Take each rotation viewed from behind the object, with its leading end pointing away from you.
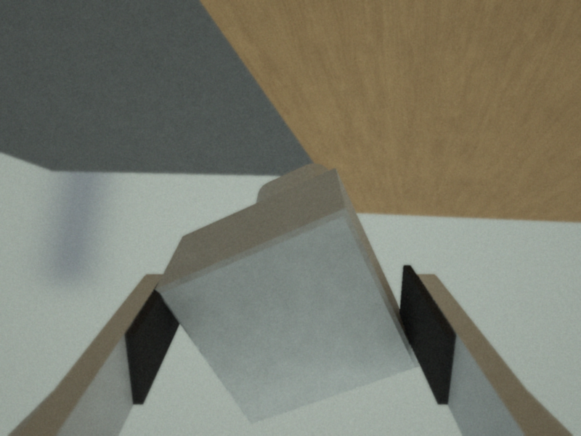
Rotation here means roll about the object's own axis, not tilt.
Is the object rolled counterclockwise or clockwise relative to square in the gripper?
Counterclockwise

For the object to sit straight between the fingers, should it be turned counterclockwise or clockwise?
Clockwise
